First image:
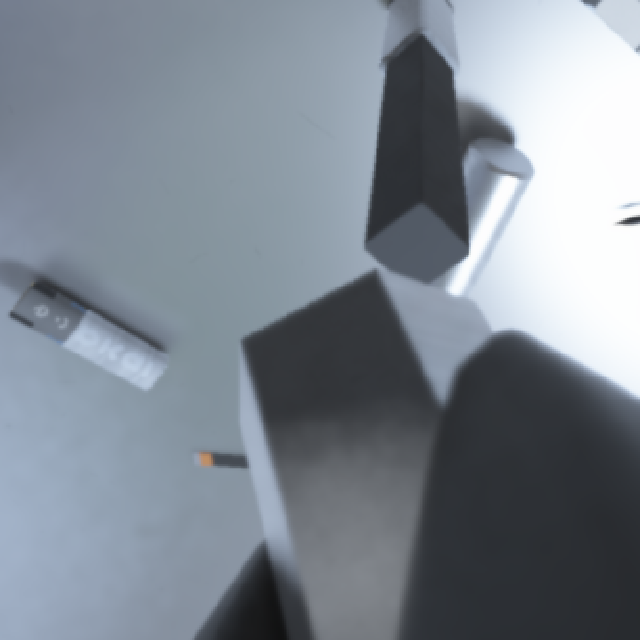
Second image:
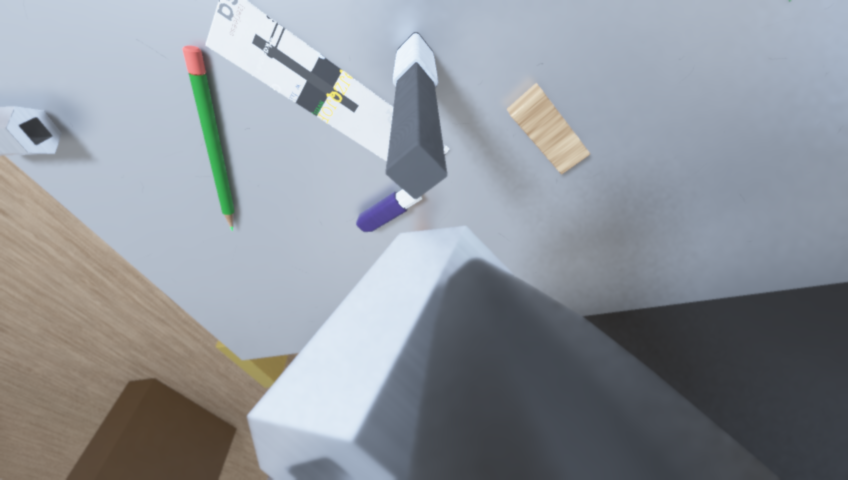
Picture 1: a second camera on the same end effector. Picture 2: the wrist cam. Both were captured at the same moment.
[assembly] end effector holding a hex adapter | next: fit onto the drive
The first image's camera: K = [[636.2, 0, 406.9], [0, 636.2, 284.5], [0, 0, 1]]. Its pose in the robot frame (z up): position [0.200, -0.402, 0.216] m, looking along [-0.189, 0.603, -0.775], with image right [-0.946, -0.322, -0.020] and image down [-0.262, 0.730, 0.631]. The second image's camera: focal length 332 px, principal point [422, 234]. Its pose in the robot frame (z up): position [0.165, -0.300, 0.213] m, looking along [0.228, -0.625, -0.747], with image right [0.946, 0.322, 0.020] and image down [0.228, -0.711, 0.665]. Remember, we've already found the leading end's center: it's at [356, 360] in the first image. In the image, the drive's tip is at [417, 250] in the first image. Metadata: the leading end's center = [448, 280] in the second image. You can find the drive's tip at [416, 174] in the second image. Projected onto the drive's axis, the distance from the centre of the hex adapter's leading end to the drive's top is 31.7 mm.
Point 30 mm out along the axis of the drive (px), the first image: [416, 395]
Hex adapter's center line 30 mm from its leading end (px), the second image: [389, 403]
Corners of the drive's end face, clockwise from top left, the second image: [383, 172], [418, 143], [449, 175], [415, 200]
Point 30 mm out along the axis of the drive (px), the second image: [417, 250]
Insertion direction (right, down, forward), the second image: [-0.02, -0.66, 0.75]
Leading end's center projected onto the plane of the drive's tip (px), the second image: [440, 196]
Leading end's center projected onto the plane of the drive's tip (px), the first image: [373, 208]
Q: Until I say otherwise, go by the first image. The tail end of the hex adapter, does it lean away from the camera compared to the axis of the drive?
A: Yes
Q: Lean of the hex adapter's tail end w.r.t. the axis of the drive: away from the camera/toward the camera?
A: Away
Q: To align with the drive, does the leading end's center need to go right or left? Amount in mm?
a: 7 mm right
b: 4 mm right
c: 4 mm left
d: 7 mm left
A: a
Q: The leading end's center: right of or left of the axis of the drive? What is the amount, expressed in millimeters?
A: Left, 7 mm
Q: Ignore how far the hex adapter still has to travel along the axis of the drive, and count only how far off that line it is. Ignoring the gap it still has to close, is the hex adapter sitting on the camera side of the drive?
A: Yes
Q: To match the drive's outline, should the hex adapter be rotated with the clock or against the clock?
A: with
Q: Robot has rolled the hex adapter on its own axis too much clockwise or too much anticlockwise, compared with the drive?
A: anticlockwise
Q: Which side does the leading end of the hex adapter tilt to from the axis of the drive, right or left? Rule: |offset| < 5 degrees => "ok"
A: Left
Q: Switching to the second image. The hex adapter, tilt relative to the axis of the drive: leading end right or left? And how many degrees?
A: Right, 21 degrees
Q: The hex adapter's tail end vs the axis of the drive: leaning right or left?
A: Left
